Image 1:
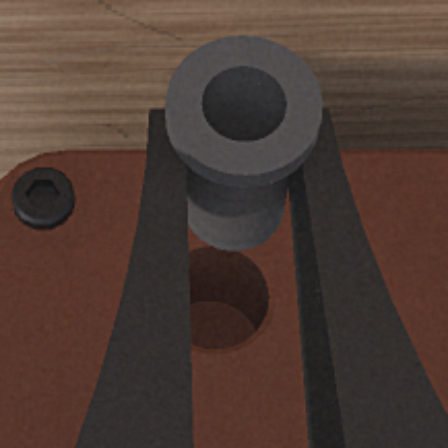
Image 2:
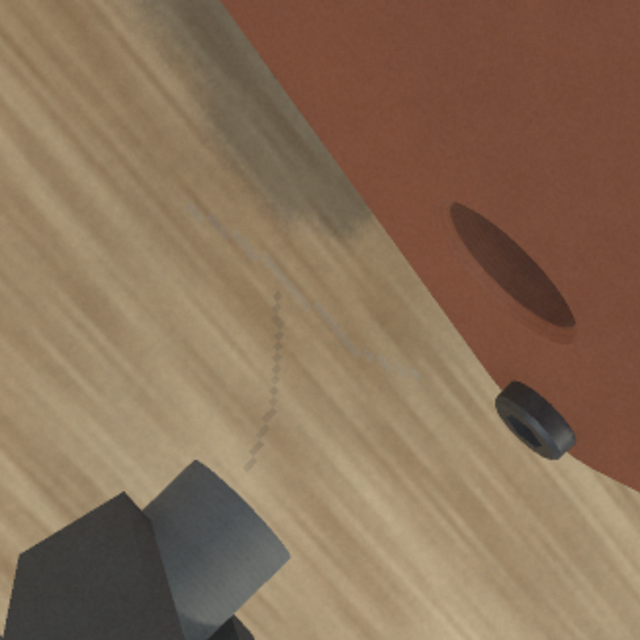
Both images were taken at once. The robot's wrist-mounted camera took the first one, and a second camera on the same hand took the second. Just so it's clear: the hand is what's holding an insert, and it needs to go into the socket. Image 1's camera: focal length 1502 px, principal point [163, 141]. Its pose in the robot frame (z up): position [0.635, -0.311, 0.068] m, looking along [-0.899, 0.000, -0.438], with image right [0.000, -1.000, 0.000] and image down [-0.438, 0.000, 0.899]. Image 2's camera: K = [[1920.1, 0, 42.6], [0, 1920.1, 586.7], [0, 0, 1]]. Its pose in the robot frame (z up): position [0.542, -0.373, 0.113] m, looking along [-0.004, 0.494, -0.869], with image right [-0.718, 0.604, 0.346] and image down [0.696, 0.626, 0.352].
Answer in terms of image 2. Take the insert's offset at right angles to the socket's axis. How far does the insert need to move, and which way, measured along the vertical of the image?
0.7 mm toward the bottom

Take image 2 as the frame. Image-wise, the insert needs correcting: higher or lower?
Lower

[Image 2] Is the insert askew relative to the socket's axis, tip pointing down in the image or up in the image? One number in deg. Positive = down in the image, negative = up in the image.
0
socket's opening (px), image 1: [214, 294]
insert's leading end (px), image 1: [233, 204]
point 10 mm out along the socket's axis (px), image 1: [218, 251]
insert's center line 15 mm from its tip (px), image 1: [243, 114]
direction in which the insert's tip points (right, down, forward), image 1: [0.00, 0.44, 0.90]
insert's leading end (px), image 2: [242, 509]
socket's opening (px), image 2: [504, 273]
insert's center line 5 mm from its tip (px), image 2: [177, 572]
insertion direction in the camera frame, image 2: [0.72, -0.70, 0.00]
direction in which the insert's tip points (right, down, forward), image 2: [0.72, -0.70, 0.01]
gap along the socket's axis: 19.7 mm
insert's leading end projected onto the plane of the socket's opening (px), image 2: [497, 262]
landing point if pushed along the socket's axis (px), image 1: [224, 294]
